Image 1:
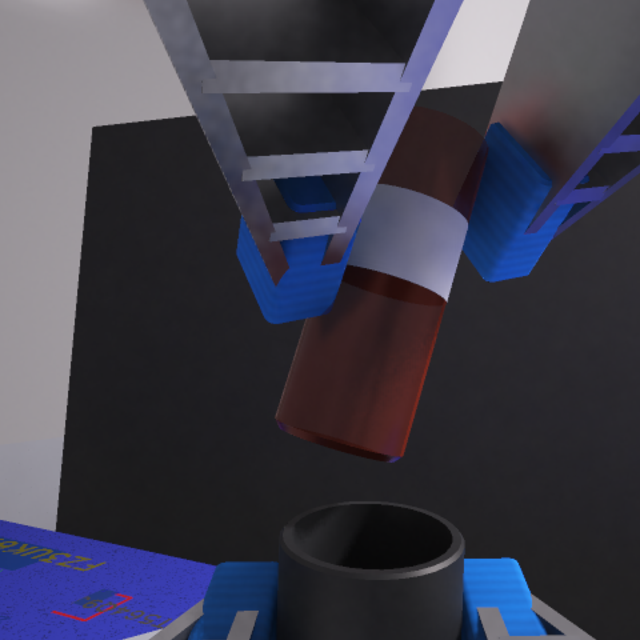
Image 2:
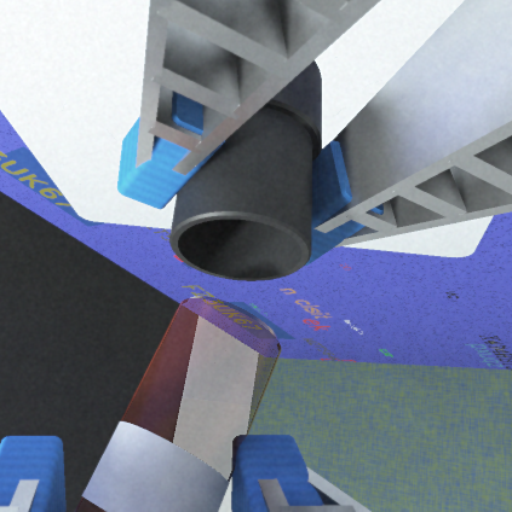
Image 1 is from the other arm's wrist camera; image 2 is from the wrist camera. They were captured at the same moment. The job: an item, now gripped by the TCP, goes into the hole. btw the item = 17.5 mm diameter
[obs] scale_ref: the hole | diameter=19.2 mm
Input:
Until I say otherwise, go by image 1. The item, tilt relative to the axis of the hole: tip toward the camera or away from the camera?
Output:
toward
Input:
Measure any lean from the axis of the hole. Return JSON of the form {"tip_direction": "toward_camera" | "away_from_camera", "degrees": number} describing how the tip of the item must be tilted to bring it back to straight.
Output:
{"tip_direction": "away_from_camera", "degrees": 9}
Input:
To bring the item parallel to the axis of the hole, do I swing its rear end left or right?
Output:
left
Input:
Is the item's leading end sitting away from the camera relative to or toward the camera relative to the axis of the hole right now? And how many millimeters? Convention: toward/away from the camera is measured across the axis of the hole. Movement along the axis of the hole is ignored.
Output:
8 mm away
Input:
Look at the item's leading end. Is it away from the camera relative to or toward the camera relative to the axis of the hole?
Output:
away
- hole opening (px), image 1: (372, 532)
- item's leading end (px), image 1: (337, 443)
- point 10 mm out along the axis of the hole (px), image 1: (374, 449)
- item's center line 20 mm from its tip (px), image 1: (379, 299)
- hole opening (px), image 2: (238, 251)
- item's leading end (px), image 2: (231, 323)
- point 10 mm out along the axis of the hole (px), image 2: (232, 310)
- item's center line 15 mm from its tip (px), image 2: (192, 408)
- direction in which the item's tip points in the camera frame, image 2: [0.47, -0.77, 0.44]
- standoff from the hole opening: 9 mm
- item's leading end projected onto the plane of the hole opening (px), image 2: (235, 275)
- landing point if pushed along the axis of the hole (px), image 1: (335, 508)
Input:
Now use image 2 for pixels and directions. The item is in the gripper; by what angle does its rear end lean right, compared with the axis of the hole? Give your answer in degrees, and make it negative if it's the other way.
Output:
-18
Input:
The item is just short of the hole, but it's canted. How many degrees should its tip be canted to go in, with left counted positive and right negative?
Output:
+18°
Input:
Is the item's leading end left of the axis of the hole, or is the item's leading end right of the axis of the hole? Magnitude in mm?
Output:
0 mm
